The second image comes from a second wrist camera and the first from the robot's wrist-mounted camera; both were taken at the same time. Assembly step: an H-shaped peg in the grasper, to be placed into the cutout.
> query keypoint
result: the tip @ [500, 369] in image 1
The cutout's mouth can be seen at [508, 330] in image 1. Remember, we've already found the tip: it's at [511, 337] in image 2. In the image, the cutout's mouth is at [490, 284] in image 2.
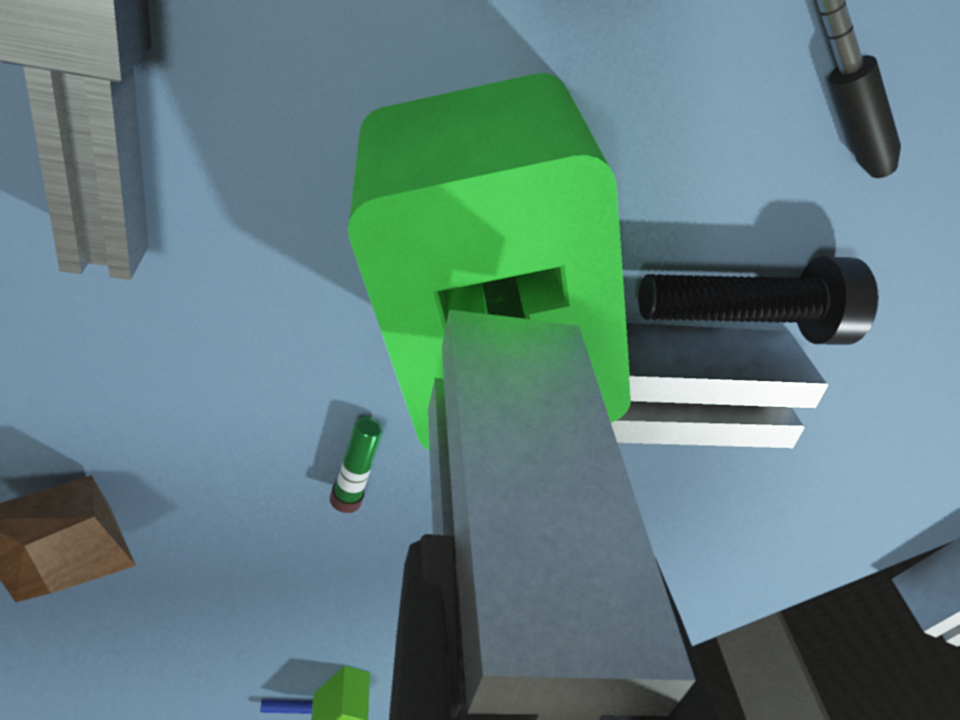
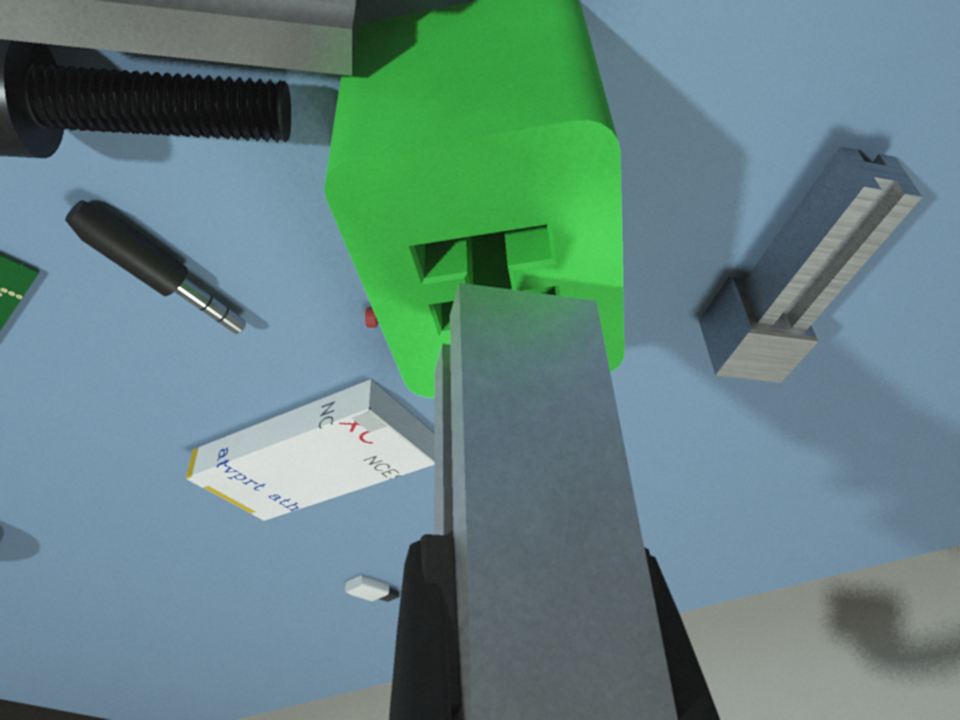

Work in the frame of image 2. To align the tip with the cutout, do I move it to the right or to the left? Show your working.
Tip at [511, 337], cutout at [490, 284]
Gap along the axis ≈ 16.8 mm
Pushed straight in, it lands at [506, 286]
Its miss has a component of 15.9 px to the right
Scale that way ≈ 4.0 px/mm
Offset = 15.9 / 4.0 = 4.0 mm
So: left
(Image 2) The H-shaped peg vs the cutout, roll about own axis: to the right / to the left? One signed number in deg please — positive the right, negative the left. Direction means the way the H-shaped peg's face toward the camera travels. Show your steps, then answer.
Across its tip, its midline runs from [445, 330] to [574, 344]
Matched to the cutout, that would run from [446, 346] to [577, 328]
So it's rolled about 22° to the right
So: +22
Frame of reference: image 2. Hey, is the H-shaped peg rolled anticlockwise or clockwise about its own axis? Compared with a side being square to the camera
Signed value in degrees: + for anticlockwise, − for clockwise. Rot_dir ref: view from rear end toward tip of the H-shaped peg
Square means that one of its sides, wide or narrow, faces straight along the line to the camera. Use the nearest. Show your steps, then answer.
Across its tip, its midline runs from [445, 330] to [574, 344]
Square to the camera, that would run from [445, 343] to [577, 331]
So it's rolled about 18° clockwise
So: -18
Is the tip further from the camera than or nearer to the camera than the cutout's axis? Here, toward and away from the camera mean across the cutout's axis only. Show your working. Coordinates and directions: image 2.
Image 2: tip at [511, 337], cutout at [490, 284]
Image 1: tip at [500, 369], cutout at [508, 330]
Let g be the gap along the axis, d the offset away from image 2's camera, and s the offset to the right in image 2
s ≈ 4.0 mm
In image 2 it looks 12.7 mm out along the axis: 0.71 g + 0.7 d - 0.01 s = 12.7
In image 1 it looks 9.0 mm out along the axis: 0.61 g - 0.79 d - 0.07 s = 9.0
Solving: g = 16.8 mm, d = 1.2 mm
So: further
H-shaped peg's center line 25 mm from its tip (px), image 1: [512, 441]
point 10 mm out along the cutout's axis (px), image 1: [513, 353]
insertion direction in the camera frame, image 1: [-0.08, -0.63, 0.78]
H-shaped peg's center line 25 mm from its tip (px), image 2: [518, 426]
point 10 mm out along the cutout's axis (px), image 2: [492, 314]
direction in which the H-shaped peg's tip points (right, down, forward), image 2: [-0.04, -0.78, 0.63]
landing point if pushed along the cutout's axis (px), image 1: [493, 328]
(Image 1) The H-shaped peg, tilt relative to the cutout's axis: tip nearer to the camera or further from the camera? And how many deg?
0 degrees
